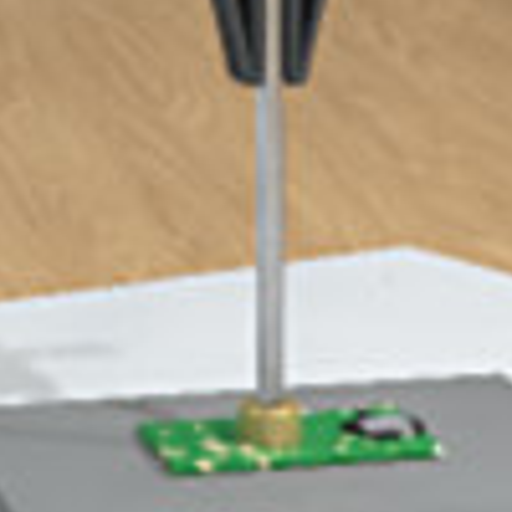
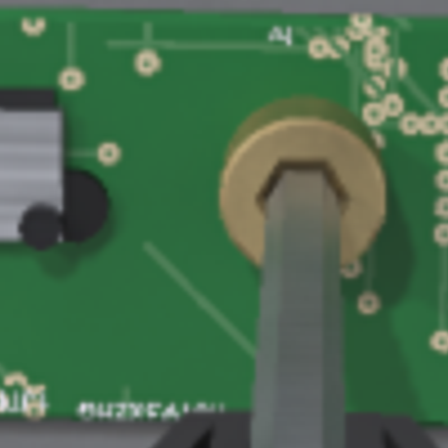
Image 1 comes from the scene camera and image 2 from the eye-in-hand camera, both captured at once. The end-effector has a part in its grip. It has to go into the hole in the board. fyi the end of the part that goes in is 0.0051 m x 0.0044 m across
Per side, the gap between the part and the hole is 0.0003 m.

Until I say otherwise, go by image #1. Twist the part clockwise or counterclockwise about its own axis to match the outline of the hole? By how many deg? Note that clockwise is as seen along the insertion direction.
0°
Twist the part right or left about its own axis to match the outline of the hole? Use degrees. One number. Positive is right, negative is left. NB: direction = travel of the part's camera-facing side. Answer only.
0
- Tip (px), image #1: (269, 401)
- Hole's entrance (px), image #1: (269, 402)
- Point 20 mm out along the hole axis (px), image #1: (269, 295)
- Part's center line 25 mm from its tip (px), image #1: (269, 267)
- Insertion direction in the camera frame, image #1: [0.00, 0.99, 0.14]
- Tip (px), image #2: (303, 200)
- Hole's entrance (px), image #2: (303, 200)
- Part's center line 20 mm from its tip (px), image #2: (301, 282)
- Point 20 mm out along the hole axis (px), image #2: (301, 281)
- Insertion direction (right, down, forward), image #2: [-0.01, -0.25, 0.97]
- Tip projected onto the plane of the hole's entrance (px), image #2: (303, 200)
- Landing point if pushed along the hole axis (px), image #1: (269, 402)
